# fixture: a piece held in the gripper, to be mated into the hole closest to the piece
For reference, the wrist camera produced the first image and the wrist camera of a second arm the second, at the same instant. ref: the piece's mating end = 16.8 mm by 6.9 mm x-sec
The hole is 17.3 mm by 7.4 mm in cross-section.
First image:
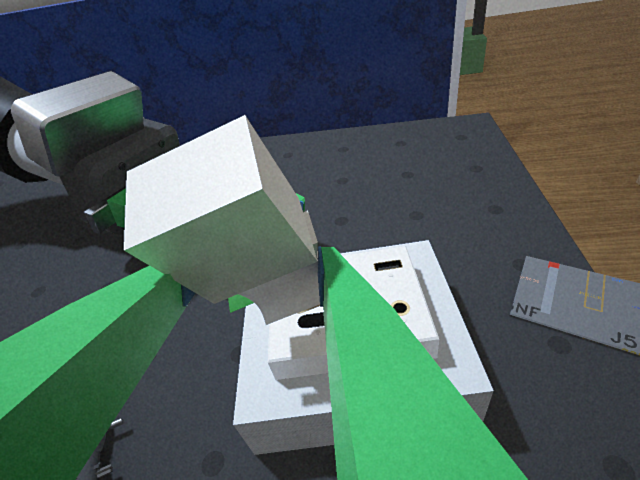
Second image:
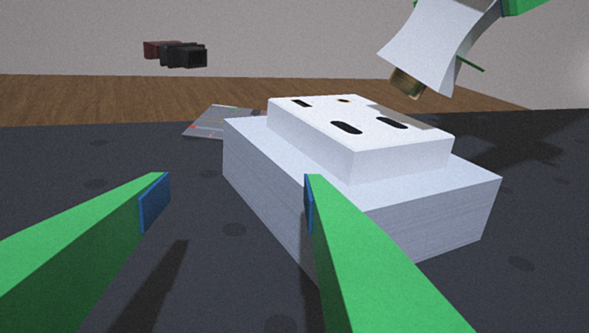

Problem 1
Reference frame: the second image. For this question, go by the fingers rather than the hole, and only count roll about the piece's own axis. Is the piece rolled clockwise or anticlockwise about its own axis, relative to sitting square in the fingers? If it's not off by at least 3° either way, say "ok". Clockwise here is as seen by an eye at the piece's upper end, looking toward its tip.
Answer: anticlockwise

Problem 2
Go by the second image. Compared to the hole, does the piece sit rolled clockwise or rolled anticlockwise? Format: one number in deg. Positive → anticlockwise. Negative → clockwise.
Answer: 7

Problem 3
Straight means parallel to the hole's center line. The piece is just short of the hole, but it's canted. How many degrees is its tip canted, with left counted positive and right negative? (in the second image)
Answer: +20°

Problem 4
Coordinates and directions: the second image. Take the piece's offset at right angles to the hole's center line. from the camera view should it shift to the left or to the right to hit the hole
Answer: to the left

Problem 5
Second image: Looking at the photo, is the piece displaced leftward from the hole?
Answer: No
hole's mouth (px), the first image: [317, 319]
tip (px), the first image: [311, 301]
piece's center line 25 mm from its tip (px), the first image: [286, 277]
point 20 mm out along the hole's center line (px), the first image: [309, 288]
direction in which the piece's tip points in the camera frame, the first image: [0.31, 0.47, 0.83]
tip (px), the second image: [402, 90]
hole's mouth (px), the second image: [391, 122]
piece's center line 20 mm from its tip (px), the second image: [429, 47]
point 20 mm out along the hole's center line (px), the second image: [401, 77]
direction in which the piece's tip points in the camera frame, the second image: [-0.45, 0.80, 0.39]
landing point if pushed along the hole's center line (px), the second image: [395, 122]
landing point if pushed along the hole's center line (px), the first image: [316, 323]

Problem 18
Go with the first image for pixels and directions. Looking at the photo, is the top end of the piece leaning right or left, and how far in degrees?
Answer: Left, 14°

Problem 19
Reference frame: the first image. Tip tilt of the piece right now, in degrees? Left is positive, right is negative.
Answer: -14°

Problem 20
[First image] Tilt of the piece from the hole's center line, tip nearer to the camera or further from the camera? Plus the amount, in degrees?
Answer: further, 16°

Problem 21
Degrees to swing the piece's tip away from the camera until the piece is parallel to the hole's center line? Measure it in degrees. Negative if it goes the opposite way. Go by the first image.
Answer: -16
